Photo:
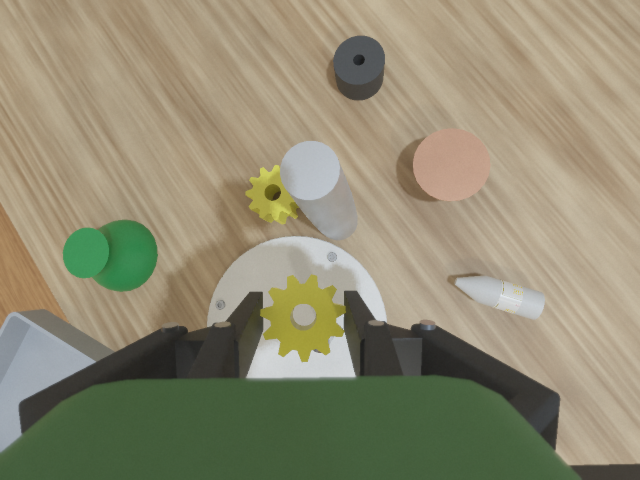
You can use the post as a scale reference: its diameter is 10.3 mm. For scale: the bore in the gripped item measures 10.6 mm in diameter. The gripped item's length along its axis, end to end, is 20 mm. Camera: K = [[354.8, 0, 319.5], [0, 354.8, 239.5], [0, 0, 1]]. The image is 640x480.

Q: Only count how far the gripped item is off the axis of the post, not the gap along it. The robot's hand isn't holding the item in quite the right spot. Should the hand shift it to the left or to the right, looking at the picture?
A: It should shift it to the right.
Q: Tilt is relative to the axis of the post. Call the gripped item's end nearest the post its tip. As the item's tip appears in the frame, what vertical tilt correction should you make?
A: Tip tilted up
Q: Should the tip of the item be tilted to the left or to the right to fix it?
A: The tip should be tilted to the right.
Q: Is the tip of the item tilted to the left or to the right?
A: The tip is tilted to the left.
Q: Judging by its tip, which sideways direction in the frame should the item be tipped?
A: Right
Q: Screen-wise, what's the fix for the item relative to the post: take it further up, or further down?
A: Take it further down on the screen.
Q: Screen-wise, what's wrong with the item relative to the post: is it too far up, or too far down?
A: It's too far up on the screen.
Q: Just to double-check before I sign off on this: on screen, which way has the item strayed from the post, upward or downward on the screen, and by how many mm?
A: Upward, 16 mm
